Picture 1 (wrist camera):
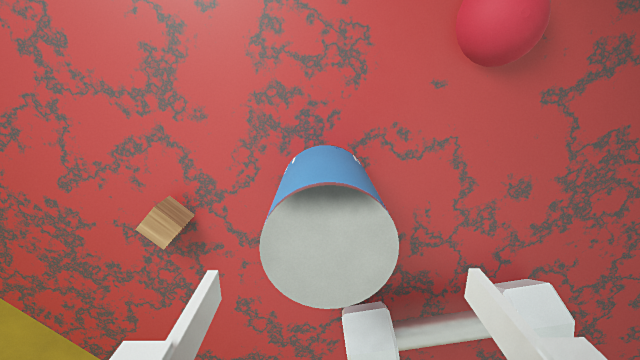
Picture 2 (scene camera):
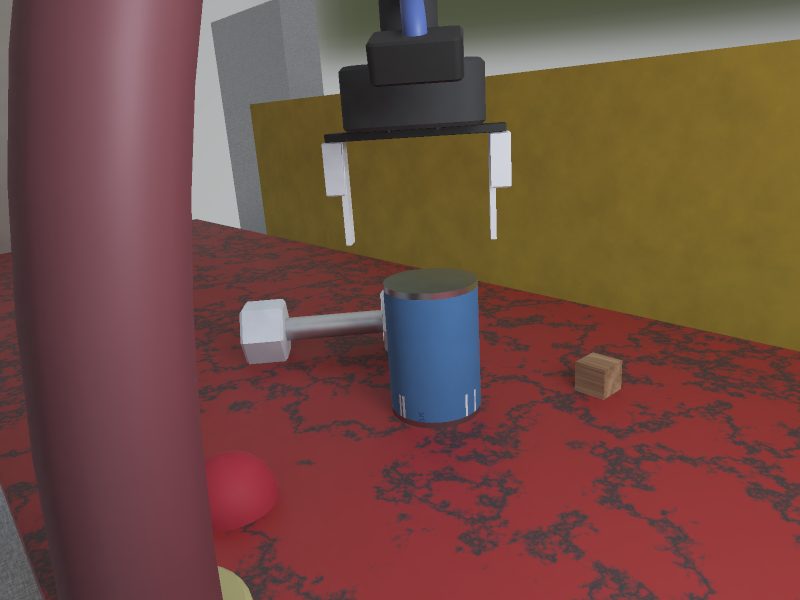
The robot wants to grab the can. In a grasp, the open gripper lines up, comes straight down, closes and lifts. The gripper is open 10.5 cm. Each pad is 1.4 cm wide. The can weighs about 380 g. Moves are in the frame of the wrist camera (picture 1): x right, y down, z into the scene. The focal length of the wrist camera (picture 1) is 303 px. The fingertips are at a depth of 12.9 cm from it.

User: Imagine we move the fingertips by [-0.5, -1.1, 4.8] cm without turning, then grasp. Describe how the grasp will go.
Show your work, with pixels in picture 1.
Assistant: Open fingertips: [237, 237] and [417, 236]
Their height above the table: 9.3 cm
Way in: clear.
The fingers overlap it by 1.7 cm from their tips.
Width at the pads: 7.3 cm
Once gripped, the pads press on it head-on.
Weight: about 380 g
Center of mass: [326, 210], 0.1 cm horizontally from the middle of where it's gripped
The pads can hold that.
Answer: It's held firmly, and lifts cleanly.

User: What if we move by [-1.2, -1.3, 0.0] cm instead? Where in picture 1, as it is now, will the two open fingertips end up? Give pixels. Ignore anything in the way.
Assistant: [192, 252] and [438, 251]

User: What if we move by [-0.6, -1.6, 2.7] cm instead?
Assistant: [225, 236] and [429, 234]
